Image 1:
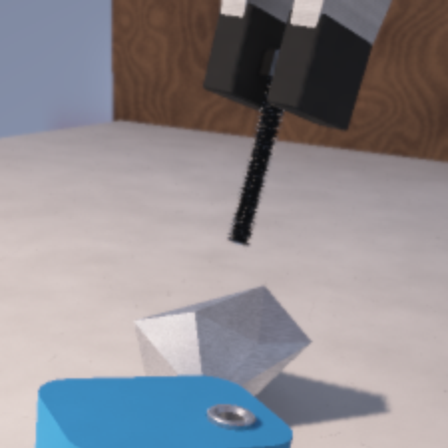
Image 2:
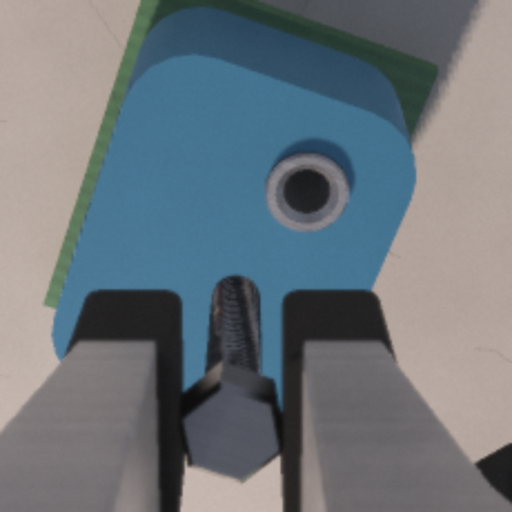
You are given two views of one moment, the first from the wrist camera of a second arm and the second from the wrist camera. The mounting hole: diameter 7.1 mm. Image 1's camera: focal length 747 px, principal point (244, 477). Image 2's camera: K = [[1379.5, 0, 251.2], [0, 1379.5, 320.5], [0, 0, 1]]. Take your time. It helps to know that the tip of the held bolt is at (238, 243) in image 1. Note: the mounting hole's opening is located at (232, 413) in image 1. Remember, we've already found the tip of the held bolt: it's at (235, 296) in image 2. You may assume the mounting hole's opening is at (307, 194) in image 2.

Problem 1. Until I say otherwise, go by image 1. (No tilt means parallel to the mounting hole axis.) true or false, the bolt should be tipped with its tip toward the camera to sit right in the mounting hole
false

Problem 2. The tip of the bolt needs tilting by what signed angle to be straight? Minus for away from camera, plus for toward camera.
-6°

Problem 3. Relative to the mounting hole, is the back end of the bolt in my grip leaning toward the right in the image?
Yes

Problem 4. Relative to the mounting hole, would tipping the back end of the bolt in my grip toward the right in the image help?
No

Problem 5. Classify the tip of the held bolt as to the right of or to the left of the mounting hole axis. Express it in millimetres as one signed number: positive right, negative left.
-5.7

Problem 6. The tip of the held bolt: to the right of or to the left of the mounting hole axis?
Left

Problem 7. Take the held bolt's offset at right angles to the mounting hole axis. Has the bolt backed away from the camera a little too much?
Yes

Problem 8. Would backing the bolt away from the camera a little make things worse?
Yes
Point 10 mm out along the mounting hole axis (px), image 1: (238, 377)
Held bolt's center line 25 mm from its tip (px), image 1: (266, 132)
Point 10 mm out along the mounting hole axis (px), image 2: (309, 220)
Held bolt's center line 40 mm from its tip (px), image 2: (231, 431)
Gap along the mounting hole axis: 40.3 mm
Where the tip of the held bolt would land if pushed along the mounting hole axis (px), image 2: (241, 176)
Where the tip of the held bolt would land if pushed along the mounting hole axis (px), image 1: (212, 397)

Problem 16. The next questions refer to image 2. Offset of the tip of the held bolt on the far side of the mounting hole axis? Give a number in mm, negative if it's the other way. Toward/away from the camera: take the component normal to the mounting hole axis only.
-3.0

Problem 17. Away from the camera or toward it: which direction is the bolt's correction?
Away from the camera.

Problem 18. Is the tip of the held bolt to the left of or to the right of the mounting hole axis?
Left

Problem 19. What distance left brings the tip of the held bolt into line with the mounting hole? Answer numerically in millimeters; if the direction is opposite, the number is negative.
-9.7
